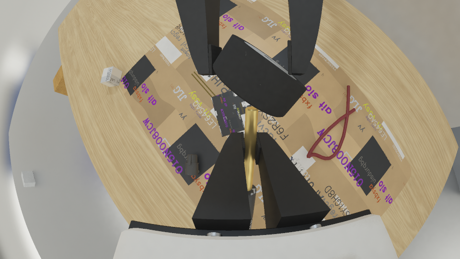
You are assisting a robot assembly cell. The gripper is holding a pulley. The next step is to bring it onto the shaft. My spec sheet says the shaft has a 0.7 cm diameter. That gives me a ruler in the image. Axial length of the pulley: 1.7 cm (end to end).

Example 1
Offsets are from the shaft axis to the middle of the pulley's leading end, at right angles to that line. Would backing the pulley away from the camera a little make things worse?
No
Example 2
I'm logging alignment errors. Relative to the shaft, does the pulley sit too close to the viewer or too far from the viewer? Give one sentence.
It sits too close to the viewer.
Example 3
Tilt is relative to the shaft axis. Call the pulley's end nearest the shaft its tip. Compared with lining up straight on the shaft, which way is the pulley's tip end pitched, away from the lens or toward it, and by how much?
Away from the lens, 7.4°
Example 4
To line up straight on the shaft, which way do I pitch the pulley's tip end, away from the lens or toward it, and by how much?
Toward the lens, 7.4°
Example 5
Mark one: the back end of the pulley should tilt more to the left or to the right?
left
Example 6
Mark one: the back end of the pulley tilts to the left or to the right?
right
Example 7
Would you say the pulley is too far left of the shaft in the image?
Yes
